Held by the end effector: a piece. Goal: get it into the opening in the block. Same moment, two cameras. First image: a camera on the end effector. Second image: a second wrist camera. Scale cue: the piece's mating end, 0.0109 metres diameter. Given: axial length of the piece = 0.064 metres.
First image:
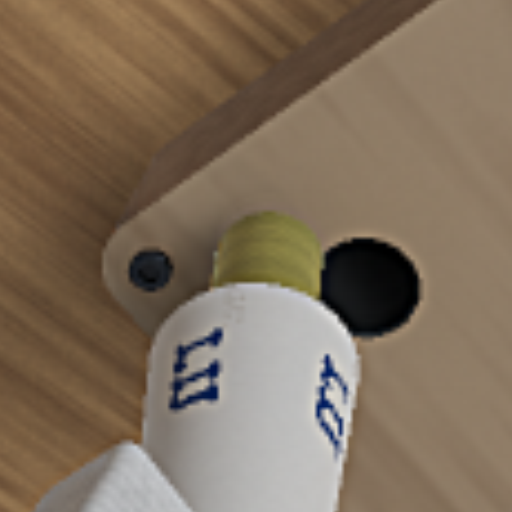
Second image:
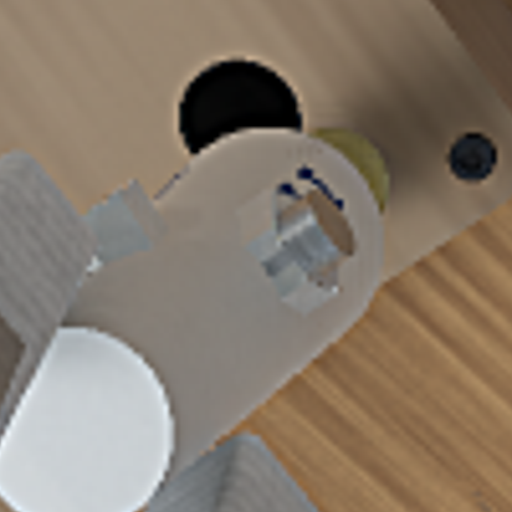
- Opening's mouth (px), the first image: (365, 288)
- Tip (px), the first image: (270, 254)
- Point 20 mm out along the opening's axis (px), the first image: (346, 381)
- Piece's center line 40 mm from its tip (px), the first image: (236, 506)
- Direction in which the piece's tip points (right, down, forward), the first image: [-0.12, -0.44, 0.89]
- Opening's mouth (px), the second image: (240, 119)
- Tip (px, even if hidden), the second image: (334, 183)
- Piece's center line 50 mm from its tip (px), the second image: (151, 355)
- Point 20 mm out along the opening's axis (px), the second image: (183, 194)
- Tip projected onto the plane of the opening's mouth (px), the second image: (338, 175)
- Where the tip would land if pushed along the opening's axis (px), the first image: (273, 245)
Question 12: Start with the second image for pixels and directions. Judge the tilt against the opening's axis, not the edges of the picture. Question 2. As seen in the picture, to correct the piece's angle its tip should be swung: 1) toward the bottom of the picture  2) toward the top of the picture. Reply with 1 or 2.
2
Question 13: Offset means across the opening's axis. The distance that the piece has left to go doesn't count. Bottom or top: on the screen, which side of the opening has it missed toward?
bottom
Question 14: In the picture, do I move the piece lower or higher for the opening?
Move it higher in the picture.
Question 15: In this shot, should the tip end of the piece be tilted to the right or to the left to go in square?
It should be tilted to the left.
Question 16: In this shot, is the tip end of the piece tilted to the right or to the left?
It's tilted to the right.
